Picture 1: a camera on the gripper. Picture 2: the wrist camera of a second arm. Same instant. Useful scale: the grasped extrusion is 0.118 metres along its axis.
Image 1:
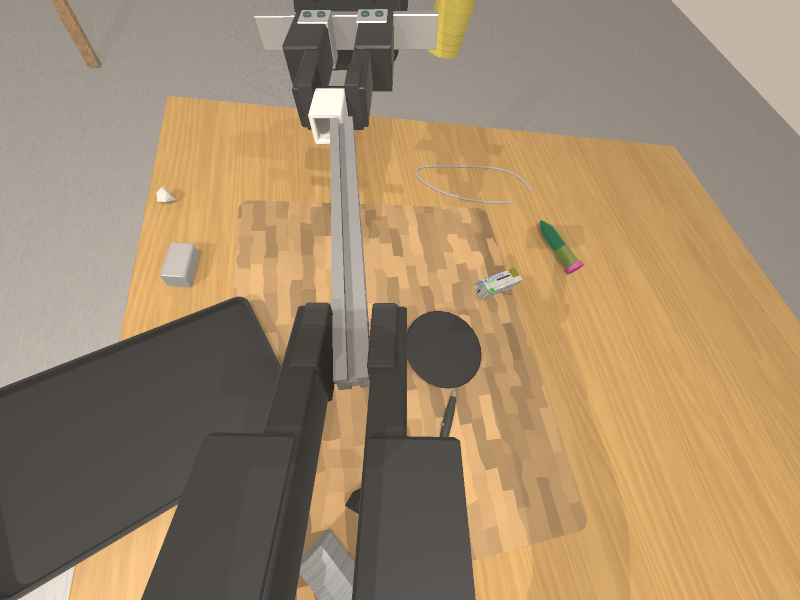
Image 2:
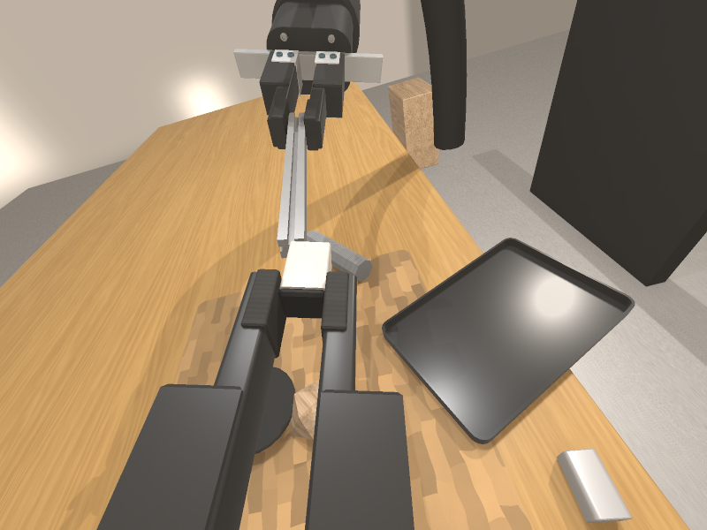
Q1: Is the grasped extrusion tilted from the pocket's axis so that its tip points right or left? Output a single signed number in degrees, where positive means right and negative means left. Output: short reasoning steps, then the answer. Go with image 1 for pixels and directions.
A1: Tip at (342, 128)
50 mm back along its center line: (346, 207)
If it were straight, that would be at (329, 207)
The difference has a component of 16.8 px right
At about 2.7 px/mm, that's 16.8 / 2.7 = 6.2 mm
Its rear end leans asin(6.2 / 50) = 7° that way, so its tip points left
Answer: -7
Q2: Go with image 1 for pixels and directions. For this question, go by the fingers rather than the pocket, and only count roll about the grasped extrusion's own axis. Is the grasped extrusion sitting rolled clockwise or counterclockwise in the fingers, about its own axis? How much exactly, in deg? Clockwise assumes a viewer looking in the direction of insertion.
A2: Clockwise, 1 deg
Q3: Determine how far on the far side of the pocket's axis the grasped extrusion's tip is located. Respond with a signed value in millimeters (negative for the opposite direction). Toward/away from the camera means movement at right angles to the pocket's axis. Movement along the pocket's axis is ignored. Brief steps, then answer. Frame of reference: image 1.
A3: Image 1: tip at (342, 128), pocket at (327, 130)
Image 2: tip at (292, 248), pocket at (312, 254)
Let g be the gap along the axis, d the offset away from image 1's camera, and s the offset to the right in image 1
s ≈ 6.4 mm
In image 1 it looks -2.9 mm out along the axis: 0.57 g + 0.82 d - 0.03 s = -2.9
In image 2 it looks 1.2 mm out along the axis: 0.74 g - 0.58 d - 0.34 s = 1.2
Solving: g = 1.3 mm, d = -4.2 mm
Answer: -4.2
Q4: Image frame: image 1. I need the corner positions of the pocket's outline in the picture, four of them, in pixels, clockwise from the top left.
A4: (313, 119), (336, 119), (340, 140), (318, 140)
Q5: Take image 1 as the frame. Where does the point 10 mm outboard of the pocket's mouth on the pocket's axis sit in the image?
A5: (324, 143)
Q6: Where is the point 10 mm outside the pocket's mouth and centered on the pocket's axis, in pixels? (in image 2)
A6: (314, 237)
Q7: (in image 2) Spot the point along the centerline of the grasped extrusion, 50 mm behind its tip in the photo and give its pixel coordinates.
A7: (295, 177)
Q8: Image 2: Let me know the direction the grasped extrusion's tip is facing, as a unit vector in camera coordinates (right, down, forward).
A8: [0.10, 0.75, -0.66]
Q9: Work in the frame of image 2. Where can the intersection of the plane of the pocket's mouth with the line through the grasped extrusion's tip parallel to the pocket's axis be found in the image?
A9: (291, 251)
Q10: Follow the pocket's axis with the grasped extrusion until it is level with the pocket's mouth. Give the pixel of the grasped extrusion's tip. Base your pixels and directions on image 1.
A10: (343, 126)
